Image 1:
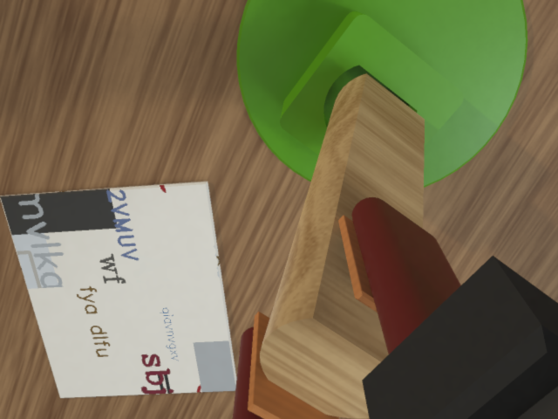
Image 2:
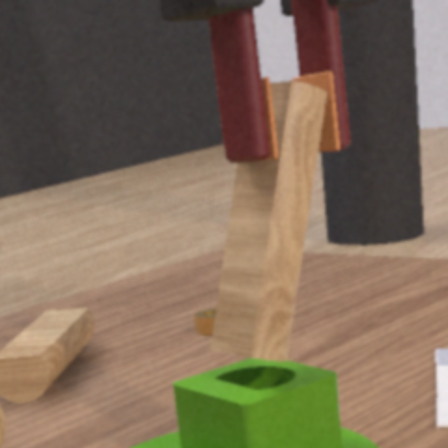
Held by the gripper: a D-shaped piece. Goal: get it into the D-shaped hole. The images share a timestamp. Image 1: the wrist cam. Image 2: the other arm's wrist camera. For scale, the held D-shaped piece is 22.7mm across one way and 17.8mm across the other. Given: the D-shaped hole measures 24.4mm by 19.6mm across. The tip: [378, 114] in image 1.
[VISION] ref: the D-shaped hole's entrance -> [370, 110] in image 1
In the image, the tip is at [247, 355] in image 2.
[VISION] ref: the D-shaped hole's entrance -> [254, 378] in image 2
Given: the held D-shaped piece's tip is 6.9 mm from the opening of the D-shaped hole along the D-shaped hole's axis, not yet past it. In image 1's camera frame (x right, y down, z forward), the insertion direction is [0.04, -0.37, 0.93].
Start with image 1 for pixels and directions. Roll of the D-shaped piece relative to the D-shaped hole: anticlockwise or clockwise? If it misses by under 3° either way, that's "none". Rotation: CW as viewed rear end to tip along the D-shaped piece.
none
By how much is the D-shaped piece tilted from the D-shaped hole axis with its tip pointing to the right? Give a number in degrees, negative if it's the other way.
+10.0
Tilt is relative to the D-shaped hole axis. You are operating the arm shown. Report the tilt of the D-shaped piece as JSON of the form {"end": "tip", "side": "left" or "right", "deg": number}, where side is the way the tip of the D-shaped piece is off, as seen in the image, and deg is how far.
{"end": "tip", "side": "right", "deg": 10.0}
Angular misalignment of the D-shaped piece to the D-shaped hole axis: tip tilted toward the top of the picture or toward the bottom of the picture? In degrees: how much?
up, 16.1°
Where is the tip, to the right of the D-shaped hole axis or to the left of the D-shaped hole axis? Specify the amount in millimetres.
right, 1.3 mm
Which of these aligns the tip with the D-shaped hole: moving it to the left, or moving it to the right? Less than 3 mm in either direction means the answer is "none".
none
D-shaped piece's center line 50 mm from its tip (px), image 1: [357, 248]
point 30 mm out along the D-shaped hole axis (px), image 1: [386, 140]
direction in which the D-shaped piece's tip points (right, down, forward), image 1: [0.21, -0.60, 0.77]
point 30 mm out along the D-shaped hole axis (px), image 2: [244, 276]
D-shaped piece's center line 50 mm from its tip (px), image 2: [273, 181]
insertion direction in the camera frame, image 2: [0.09, 0.95, 0.30]
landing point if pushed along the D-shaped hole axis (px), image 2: [249, 378]
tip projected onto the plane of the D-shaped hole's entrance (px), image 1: [375, 109]
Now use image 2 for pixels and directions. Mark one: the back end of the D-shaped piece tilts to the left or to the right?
right
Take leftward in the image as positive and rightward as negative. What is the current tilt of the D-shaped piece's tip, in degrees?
14.0°
